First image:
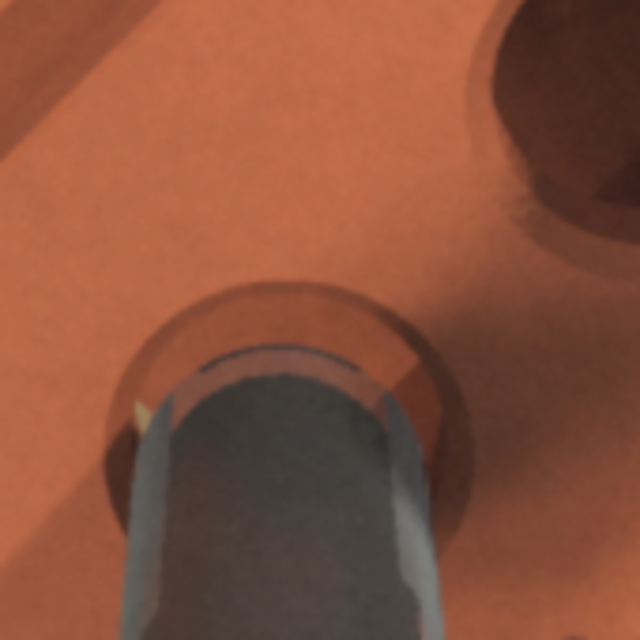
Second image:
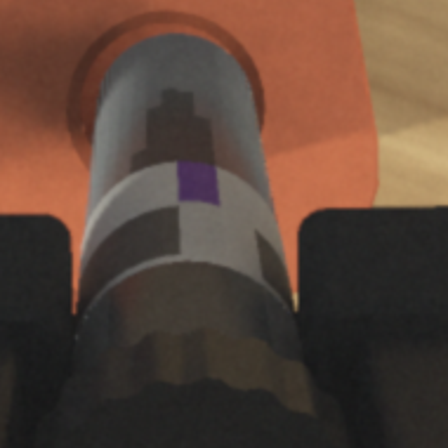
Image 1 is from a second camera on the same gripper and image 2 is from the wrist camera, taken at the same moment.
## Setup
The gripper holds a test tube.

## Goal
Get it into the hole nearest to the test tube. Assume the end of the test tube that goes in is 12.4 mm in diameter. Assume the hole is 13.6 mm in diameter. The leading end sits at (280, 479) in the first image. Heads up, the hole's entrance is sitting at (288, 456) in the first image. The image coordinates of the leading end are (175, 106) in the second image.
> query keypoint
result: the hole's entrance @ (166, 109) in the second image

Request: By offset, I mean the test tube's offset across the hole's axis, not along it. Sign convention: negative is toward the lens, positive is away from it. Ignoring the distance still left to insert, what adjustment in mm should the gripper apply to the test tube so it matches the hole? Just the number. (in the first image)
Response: -0.7

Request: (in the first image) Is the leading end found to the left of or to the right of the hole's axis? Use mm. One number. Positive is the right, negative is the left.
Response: -0.3

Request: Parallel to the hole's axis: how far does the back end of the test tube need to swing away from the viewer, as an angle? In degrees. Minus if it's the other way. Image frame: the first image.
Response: 5

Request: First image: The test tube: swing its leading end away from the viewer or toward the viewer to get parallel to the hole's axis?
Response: toward
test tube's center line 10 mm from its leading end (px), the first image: (281, 590)
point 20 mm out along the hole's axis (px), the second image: (185, 164)
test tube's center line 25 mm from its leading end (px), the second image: (179, 203)
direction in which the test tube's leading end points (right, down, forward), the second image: [0.00, -0.30, 0.95]
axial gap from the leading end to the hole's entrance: 0.7 mm
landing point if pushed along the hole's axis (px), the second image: (174, 105)
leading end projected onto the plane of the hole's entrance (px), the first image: (280, 471)

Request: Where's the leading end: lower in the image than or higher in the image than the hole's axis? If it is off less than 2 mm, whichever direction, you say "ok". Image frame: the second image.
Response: ok

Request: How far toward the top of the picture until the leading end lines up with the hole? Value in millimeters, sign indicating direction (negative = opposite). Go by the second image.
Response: -0.4

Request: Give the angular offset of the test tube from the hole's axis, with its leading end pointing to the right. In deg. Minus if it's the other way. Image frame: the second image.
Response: 3

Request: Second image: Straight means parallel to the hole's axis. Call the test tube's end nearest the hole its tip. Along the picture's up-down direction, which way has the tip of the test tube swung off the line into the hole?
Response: Upward

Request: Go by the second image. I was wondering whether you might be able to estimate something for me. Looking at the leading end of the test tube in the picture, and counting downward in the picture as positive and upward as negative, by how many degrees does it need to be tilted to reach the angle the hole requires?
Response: +4°
